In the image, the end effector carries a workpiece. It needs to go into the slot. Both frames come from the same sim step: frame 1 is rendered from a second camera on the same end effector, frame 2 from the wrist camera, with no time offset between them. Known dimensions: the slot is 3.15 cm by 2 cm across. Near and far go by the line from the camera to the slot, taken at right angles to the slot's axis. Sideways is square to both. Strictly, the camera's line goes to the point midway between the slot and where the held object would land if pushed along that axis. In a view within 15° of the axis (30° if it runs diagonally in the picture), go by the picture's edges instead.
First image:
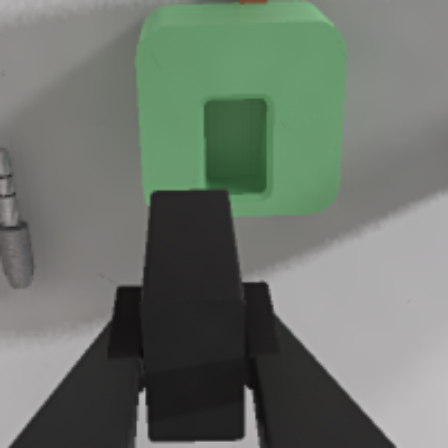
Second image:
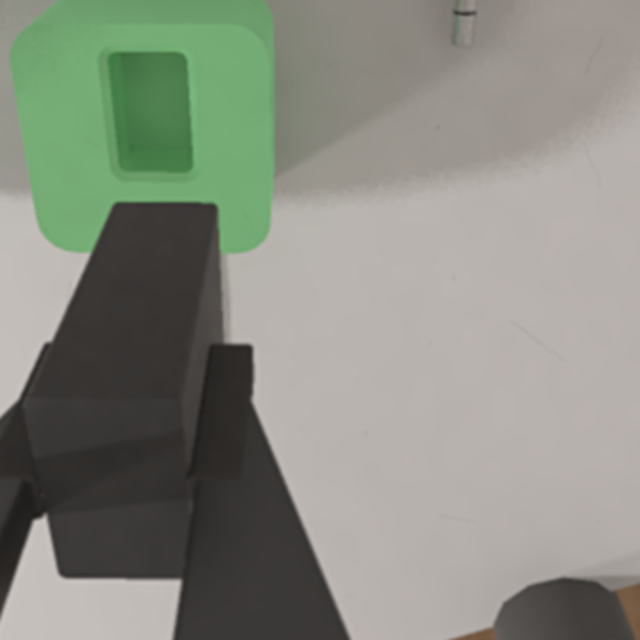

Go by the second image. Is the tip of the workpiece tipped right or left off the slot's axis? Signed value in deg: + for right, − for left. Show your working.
Tip at [170, 279]
50 mm back along its center line: [122, 468]
If it were straight, that would be at [121, 469]
The difference has a component of 0.1 px left
At about 8.03 px/mm, that's 0.1 / 8.03 = 0.0 mm
Its back end leans asin(0.0 / 50) = 0° that way
Final answer: 0
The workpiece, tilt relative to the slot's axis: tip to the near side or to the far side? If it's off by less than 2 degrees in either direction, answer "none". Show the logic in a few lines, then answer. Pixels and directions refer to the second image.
Tip at [170, 279]
50 mm back along its center line: [122, 468]
If it were straight, that would be at [121, 469]
The difference has a component of 1.2 px to the near side
At about 6.03 px/mm, that's 1.2 / 6.03 = 0.2 mm
Its back end leans asin(0.2 / 50) = 0° that way
Final answer: none
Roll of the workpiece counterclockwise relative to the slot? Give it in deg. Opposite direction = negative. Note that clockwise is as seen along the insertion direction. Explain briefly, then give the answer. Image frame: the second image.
Across its tip, its midline runs from [119, 279] to [221, 279]
Matched to the slot, that would run from [119, 279] to [221, 279]
So it's rolled about 0°
Final answer: 0
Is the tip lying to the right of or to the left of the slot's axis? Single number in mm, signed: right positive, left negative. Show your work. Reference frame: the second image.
Tip at [170, 279], slot at [150, 116]
Gap along the axis ≈ 83.8 mm
Pushed straight in, it lands at [210, 124]
Its miss has a component of 58.9 px right
Scale that way ≈ 3.98 px/mm
Offset = 58.9 / 3.98 = 14.8 mm
Final answer: 14.8
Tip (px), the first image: [191, 249]
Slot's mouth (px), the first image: [235, 150]
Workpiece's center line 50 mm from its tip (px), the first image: [194, 359]
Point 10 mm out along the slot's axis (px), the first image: [237, 159]
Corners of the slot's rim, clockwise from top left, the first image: [203, 102], [267, 99], [266, 195], [205, 197]
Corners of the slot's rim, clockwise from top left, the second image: [104, 53], [186, 54], [193, 175], [118, 175]
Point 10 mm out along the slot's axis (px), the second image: [145, 129]
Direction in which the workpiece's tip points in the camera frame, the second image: [0.01, -0.54, 0.84]
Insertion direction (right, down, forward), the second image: [0.01, -0.54, 0.84]
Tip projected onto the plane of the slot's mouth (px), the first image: [188, 146]
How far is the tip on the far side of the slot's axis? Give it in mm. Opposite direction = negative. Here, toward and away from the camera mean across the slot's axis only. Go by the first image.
-3.3
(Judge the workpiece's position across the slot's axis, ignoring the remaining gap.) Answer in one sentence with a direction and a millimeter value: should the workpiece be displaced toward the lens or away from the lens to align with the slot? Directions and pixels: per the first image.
It should be displaced 3.3 mm away from the lens.
